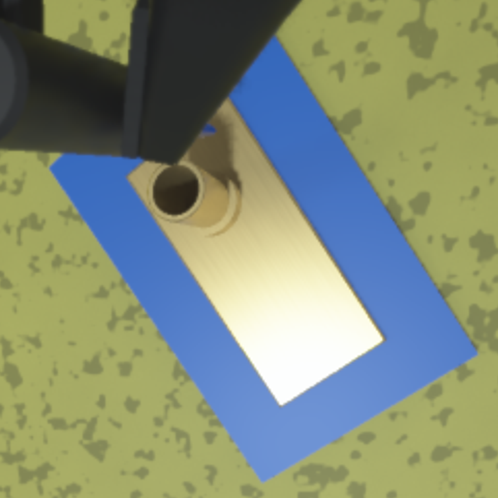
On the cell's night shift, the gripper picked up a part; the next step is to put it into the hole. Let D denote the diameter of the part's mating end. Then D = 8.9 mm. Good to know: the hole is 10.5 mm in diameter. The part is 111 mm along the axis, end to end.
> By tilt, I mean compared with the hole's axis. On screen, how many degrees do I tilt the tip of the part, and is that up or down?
4°, down
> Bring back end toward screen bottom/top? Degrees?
Toward screen top, 4°
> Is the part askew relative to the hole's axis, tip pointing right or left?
Right
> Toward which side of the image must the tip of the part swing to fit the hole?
Left
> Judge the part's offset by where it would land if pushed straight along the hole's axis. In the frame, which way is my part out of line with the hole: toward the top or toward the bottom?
top
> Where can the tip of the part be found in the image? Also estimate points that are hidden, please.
[211, 131]
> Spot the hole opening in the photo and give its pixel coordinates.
[175, 190]
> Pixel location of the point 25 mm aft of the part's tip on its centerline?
[182, 125]
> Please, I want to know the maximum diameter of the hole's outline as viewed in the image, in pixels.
52
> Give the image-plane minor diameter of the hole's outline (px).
46
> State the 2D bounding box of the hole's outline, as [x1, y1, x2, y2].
[152, 164, 199, 215]
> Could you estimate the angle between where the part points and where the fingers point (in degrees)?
57
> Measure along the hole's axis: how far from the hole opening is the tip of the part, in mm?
Hard to tell from nearly end-on: roughly 0 to 15 mm. A side view would help.
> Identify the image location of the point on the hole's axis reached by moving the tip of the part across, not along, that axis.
[175, 190]
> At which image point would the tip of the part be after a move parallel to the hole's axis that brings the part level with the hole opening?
[211, 131]
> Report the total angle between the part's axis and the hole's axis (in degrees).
7
